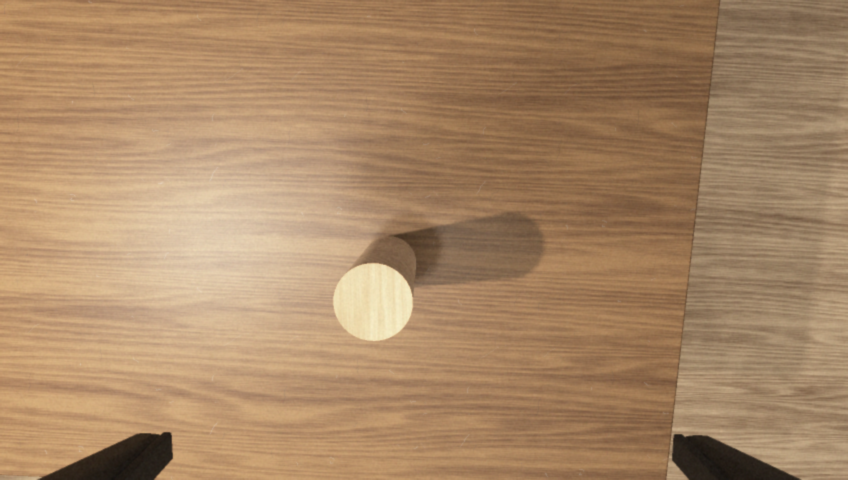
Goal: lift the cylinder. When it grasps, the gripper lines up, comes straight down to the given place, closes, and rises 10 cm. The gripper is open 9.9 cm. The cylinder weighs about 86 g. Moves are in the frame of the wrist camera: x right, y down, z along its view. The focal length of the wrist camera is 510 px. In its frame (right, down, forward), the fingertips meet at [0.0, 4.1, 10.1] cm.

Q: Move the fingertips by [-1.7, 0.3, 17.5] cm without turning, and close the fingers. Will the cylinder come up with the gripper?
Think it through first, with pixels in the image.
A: Open fingertips: [299, 320] and [482, 321]
Their height above the table: 9.8 cm
Way in: clear.
The fingers overlap it by 2.1 cm from their tips.
They only catch its edge, so the first finger pushes it aside.
Answer: No
